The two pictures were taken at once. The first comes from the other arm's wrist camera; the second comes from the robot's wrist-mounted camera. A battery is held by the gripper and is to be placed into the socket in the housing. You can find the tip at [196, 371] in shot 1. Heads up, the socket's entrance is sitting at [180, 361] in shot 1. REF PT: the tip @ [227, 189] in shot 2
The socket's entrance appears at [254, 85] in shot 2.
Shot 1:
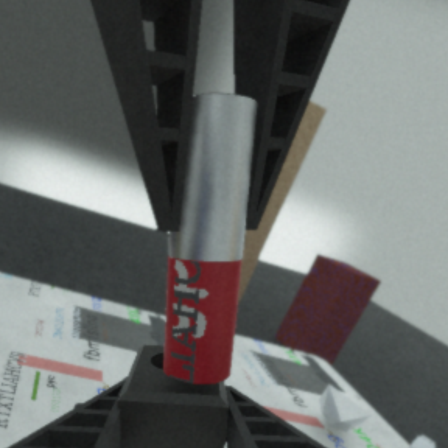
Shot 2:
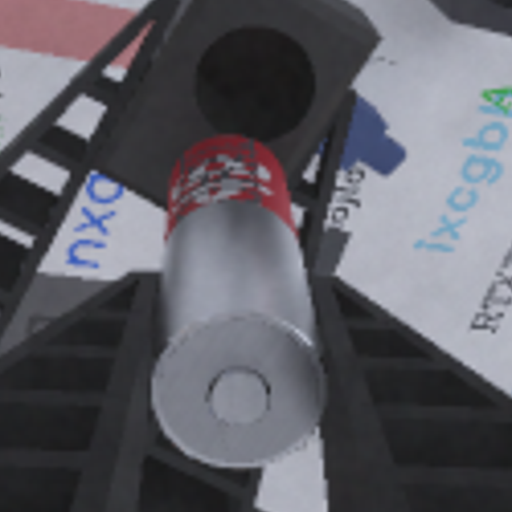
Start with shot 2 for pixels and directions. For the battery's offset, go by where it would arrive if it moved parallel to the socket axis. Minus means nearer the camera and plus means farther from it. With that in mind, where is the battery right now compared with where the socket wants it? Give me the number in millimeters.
+16 mm
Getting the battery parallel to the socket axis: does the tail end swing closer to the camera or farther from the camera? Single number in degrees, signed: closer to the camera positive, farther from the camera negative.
0
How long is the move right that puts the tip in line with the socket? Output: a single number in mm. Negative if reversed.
5
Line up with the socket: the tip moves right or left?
right
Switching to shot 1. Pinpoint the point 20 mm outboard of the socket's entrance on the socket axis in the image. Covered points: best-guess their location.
[183, 297]
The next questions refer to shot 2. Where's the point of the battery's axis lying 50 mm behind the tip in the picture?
[235, 328]
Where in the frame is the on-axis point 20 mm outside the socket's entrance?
[259, 119]
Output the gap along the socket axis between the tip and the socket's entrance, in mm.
3 mm
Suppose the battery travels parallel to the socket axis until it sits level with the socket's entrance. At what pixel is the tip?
[227, 183]
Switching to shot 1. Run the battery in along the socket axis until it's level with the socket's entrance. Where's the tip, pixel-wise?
[196, 382]
